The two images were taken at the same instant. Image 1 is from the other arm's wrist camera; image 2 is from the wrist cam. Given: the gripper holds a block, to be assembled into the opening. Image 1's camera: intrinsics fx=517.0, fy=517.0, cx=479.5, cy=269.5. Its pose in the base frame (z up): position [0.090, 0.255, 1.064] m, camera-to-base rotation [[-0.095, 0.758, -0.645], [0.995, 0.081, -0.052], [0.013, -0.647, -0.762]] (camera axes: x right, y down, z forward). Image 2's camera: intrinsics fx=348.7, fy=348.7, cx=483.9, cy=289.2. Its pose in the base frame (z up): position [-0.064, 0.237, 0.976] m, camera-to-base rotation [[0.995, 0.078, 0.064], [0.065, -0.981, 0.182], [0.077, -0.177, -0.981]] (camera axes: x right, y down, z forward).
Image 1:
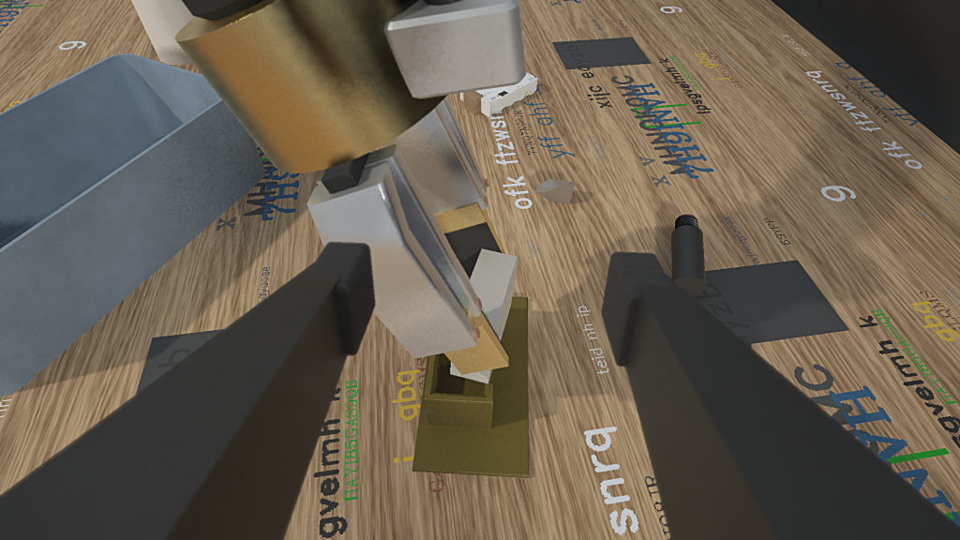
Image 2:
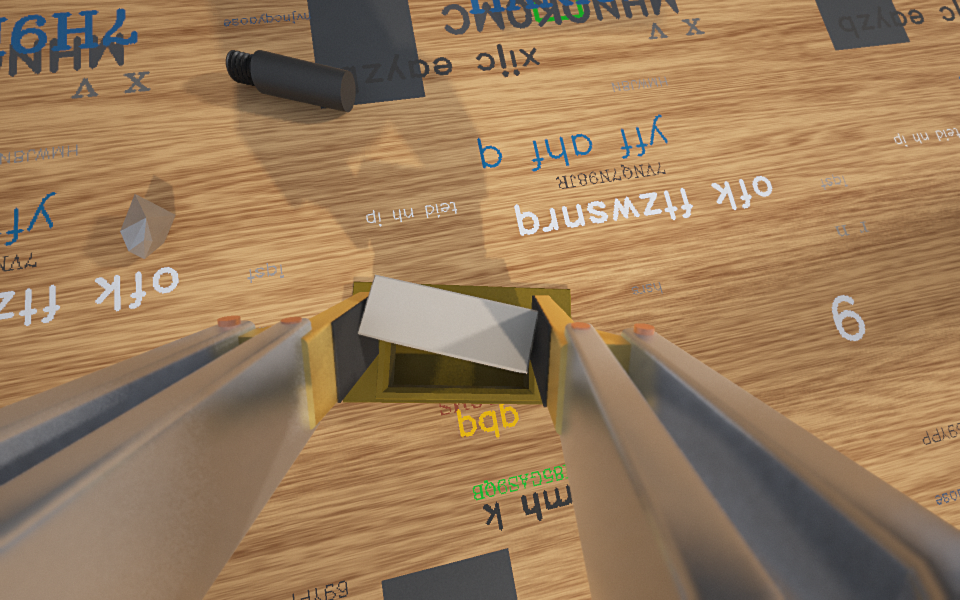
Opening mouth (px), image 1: (463, 342)
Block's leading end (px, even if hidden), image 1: (482, 338)
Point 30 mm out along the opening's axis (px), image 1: (463, 309)
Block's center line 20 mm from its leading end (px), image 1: (484, 314)
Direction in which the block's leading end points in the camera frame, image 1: [-0.06, 0.70, 0.71]
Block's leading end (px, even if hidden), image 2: (458, 333)
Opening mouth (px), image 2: (460, 358)
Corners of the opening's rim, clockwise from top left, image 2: (391, 326), (529, 330), (529, 389), (387, 387)
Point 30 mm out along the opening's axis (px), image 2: (461, 359)
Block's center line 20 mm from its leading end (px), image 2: (453, 328)
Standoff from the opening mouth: 2.7 mm
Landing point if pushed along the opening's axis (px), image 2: (458, 334)
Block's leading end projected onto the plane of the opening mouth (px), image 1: (482, 340)
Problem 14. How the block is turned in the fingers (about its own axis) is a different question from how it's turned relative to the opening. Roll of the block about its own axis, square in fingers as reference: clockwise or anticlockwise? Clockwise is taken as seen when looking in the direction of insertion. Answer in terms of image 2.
Clockwise
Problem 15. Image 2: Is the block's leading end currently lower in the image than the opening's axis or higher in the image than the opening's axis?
Higher
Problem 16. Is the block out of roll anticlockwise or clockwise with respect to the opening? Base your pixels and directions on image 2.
Clockwise
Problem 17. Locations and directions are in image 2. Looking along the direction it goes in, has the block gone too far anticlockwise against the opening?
No
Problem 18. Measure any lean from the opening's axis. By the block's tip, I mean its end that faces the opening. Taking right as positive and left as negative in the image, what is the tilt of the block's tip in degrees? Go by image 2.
4.6°
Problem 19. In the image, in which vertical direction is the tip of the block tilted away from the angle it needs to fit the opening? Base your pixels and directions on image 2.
Down
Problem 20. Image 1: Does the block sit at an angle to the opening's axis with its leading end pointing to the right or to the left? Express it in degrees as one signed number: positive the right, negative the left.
-2.5
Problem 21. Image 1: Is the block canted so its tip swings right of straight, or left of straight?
Left
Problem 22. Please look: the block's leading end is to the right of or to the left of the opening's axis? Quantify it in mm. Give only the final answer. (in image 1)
10.3 mm right
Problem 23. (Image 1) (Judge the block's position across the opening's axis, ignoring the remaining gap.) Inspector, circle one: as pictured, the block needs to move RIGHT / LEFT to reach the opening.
Left
